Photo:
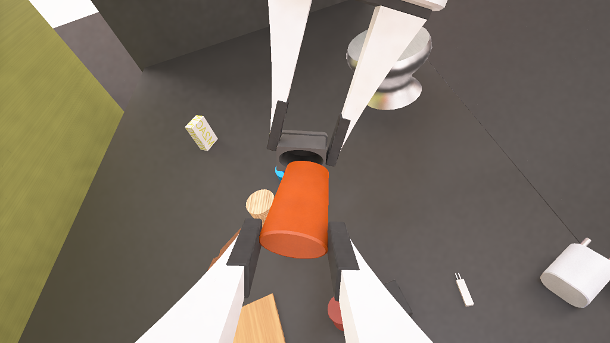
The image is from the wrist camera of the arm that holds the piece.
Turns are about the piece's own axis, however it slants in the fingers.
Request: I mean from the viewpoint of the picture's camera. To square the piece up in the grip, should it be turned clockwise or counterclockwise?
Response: counterclockwise
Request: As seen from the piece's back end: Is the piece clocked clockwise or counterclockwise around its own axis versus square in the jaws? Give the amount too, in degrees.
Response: 6° clockwise
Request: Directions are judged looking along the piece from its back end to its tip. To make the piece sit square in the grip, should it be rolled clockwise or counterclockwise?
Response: counterclockwise
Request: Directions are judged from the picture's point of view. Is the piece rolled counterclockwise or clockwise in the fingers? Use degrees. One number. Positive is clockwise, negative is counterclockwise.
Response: 6
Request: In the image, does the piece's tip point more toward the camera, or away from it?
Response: away
